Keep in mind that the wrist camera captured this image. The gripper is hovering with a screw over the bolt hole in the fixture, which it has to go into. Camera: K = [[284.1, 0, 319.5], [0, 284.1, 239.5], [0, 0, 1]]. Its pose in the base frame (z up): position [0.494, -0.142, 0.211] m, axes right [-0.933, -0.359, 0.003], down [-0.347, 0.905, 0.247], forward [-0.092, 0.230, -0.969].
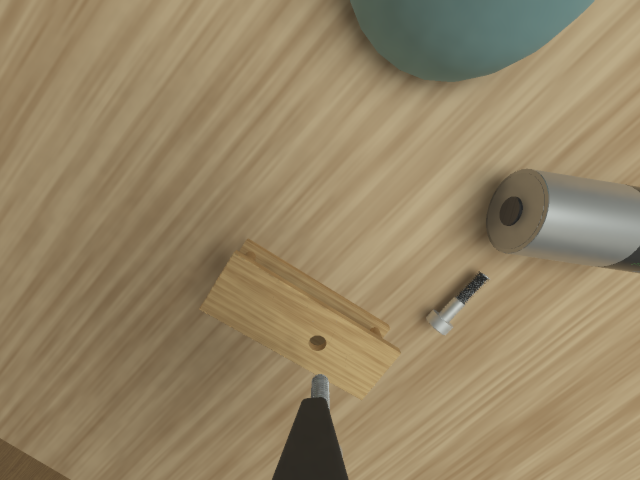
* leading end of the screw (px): (320,381)
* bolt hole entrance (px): (317,343)
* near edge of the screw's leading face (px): (320,373)
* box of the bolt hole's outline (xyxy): [308, 335, 326, 350]
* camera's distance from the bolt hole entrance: 12.5 cm
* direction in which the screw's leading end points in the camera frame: [0.01, -0.17, 0.98]
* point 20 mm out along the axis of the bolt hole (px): (317,377)
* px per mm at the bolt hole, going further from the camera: 2.1
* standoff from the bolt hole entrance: 21.3 mm
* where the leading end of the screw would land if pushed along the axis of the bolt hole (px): (319,343)
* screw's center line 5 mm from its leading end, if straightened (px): (320,392)
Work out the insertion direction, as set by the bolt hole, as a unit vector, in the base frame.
[0.00, 0.00, -1.00]
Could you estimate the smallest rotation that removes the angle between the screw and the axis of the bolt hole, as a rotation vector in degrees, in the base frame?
[-4, -2, 0]
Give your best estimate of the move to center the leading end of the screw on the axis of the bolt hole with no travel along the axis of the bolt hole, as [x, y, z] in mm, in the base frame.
[1.0, 0.1, 0.0]
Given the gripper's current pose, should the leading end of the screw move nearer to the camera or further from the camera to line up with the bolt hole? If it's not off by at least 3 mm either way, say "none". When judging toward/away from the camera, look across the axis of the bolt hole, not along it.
none
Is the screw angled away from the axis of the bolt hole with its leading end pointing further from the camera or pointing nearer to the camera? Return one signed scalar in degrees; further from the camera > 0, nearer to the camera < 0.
4.3
